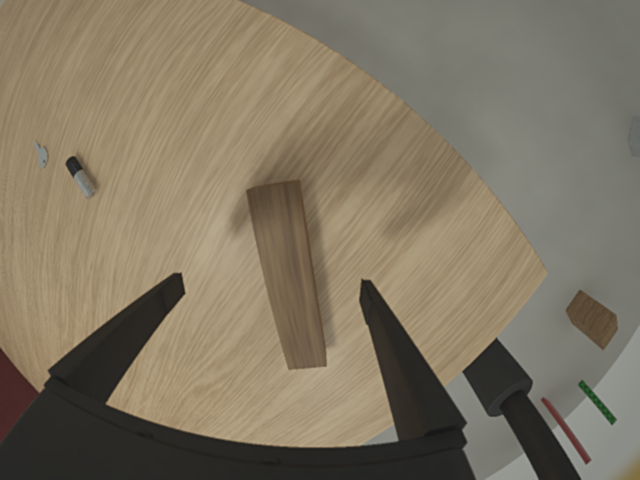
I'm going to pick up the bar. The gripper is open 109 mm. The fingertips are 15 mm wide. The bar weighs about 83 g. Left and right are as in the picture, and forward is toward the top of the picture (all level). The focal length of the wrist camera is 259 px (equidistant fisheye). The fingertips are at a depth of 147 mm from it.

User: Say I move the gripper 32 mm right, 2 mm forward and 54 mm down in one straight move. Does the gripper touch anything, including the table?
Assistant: No.

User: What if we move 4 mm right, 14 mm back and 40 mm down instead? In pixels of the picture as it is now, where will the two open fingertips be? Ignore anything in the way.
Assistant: (214, 276) and (355, 280)

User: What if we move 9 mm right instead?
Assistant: (196, 283) and (375, 289)

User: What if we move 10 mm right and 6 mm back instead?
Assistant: (200, 292) and (376, 298)
